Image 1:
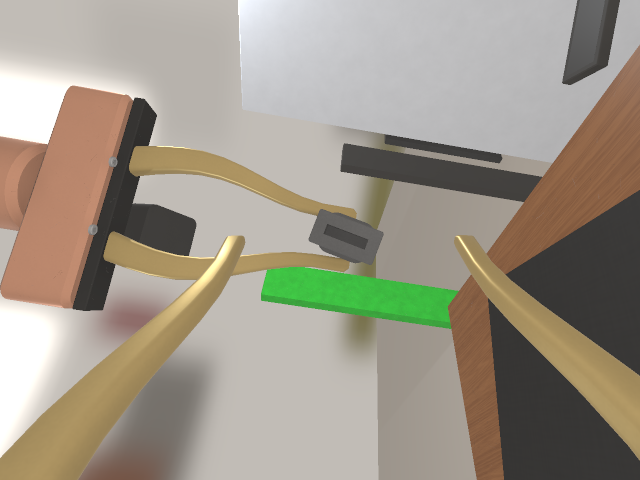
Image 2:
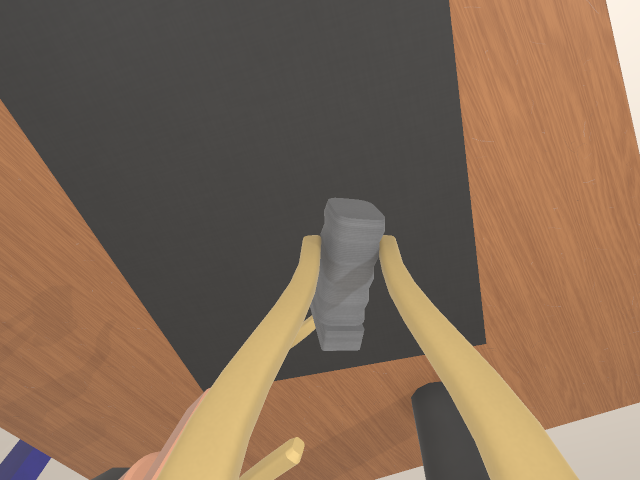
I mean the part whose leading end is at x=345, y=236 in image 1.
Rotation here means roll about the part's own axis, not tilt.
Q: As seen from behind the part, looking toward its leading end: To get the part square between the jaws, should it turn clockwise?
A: yes
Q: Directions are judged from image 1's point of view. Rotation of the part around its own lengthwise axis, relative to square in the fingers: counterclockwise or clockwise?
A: clockwise
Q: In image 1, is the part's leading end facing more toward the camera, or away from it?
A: toward
